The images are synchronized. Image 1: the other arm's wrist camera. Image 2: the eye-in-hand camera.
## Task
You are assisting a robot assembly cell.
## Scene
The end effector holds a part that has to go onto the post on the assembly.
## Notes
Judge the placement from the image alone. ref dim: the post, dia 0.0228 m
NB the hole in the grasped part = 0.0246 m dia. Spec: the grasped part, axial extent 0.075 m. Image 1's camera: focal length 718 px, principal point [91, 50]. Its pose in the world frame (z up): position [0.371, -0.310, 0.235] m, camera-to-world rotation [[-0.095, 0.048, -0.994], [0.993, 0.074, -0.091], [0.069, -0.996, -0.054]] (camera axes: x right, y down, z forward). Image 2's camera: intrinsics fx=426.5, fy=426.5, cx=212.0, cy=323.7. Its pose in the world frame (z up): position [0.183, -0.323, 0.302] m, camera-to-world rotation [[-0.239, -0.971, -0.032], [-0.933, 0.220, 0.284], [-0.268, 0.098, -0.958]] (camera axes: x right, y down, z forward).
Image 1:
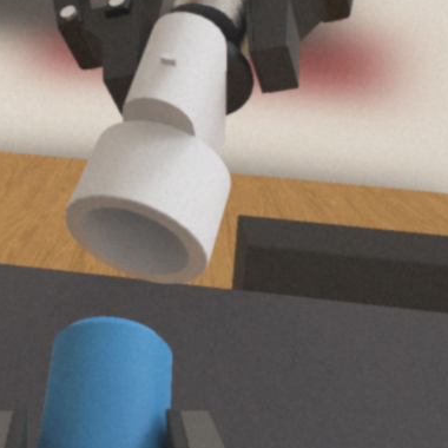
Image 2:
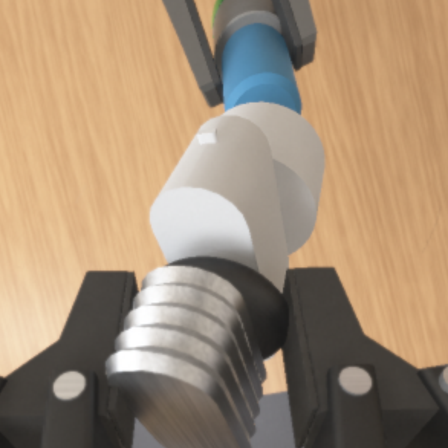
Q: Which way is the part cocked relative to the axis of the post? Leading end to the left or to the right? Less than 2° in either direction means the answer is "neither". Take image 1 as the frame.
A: left
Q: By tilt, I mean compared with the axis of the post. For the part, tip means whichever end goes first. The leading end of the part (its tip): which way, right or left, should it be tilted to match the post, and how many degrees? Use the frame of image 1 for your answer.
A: Right, 14°
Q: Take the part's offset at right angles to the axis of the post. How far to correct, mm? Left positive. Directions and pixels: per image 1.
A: 2.3 mm
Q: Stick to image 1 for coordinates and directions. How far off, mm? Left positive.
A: -2.3 mm
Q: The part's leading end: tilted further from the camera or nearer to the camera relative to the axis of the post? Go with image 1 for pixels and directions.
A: further
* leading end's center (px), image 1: [133, 242]
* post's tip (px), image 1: [113, 341]
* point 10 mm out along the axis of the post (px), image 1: [118, 293]
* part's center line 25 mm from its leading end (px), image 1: [167, 152]
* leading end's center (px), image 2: [262, 162]
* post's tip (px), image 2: [263, 116]
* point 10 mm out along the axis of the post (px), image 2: [266, 135]
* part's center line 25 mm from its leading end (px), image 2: [242, 226]
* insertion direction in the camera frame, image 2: [-0.02, -0.81, 0.58]
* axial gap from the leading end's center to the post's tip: 22.2 mm
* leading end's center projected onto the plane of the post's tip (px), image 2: [255, 118]
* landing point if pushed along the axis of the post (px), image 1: [125, 341]
